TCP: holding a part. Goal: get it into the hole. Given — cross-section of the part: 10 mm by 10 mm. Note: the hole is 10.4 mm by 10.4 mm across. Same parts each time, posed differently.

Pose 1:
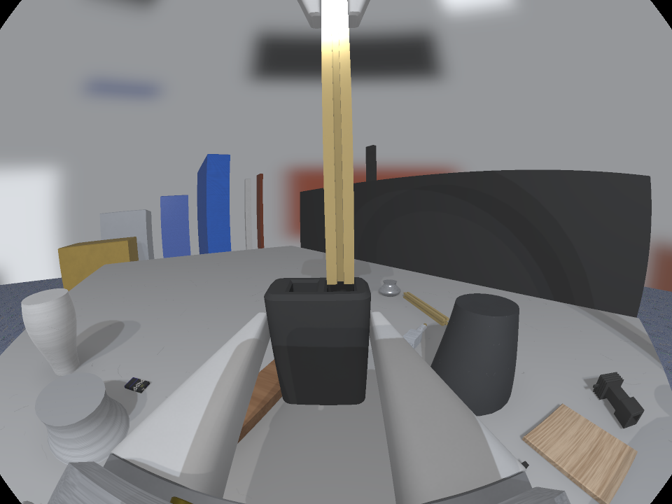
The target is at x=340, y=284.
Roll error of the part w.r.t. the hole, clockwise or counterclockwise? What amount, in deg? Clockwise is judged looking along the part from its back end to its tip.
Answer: 0°
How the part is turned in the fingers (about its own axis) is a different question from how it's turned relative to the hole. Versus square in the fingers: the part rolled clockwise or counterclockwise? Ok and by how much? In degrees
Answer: 0°
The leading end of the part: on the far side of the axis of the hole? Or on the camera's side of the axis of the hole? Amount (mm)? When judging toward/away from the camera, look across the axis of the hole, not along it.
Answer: 0.0 mm

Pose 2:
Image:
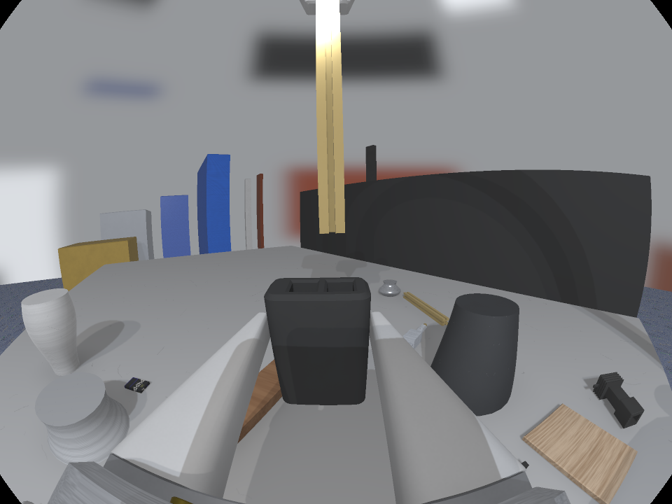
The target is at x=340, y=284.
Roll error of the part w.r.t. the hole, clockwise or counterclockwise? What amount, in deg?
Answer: Counterclockwise, 3°
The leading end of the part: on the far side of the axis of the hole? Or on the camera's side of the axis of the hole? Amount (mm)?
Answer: Far side, 11.2 mm

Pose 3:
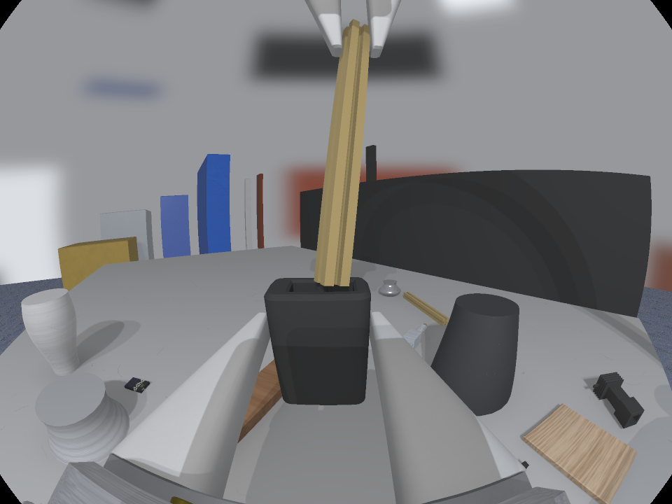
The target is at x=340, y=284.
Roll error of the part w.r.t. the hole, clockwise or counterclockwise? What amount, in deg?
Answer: Counterclockwise, 26°
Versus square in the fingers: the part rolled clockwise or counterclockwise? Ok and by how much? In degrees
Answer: Counterclockwise, 27°
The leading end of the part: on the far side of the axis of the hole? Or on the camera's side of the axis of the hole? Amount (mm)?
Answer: Camera's side, 3.1 mm
